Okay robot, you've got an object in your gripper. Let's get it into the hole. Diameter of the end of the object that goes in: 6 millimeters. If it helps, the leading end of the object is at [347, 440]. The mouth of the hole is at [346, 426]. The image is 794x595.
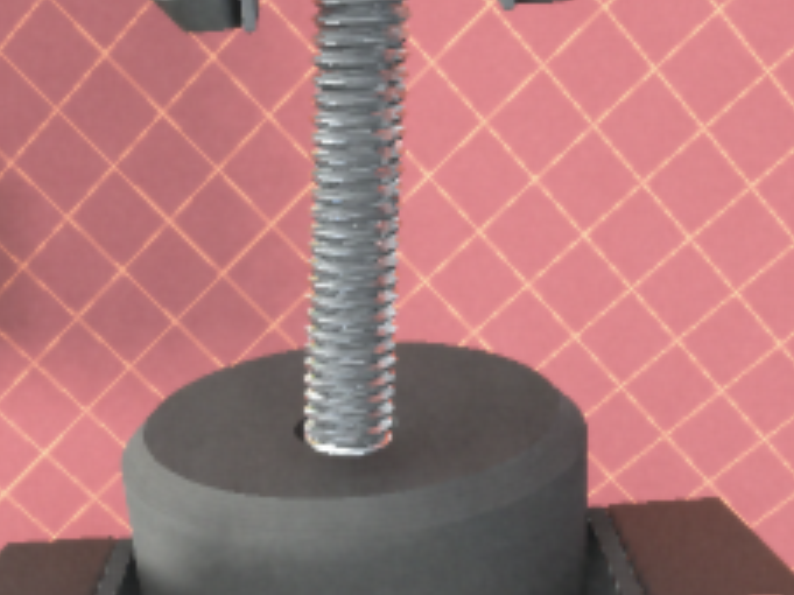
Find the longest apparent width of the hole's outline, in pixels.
105 px
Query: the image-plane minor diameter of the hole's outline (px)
39 px
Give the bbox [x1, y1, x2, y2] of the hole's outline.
[293, 406, 398, 447]
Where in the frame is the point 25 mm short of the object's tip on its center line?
[360, 36]
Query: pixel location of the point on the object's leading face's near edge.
[349, 457]
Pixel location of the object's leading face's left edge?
[304, 439]
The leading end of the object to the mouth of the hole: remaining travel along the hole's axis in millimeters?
2.2 mm
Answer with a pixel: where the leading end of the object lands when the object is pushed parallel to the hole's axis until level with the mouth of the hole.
[350, 470]
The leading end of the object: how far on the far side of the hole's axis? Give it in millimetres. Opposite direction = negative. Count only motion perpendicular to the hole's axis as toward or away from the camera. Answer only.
-7.9
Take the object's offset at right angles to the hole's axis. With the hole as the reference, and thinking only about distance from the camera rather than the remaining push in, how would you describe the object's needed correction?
Further from the camera
